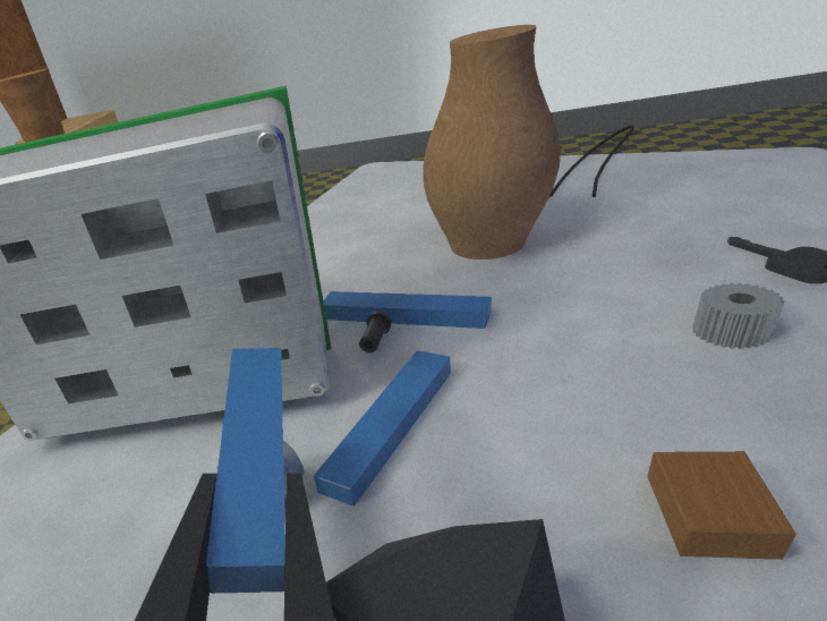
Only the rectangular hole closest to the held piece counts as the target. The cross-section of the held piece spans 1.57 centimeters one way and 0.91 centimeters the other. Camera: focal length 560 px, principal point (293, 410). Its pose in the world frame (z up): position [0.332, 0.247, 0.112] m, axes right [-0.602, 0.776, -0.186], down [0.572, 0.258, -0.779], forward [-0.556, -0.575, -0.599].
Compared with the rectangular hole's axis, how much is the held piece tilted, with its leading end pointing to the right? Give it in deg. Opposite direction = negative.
-1
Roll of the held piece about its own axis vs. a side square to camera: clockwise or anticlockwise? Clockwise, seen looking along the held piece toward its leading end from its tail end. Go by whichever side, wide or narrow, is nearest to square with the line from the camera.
Anticlockwise
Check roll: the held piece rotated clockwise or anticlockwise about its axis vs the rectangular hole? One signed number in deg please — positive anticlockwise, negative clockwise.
-11
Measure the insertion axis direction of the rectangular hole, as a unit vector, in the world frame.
[-0.79, -0.62, 0.00]
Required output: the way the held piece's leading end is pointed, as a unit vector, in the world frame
[-0.77, -0.64, -0.03]
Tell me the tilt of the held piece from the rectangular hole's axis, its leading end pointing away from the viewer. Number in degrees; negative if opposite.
2
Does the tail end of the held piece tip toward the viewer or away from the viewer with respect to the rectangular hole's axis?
Toward
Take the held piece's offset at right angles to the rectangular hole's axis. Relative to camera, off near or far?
Far
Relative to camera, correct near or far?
Near
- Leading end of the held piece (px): (257, 359)
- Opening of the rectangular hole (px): (262, 287)
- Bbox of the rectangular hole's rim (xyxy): [238, 271, 286, 303]
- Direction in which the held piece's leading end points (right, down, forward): [-0.03, -0.58, 0.81]
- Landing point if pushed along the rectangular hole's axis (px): (261, 305)
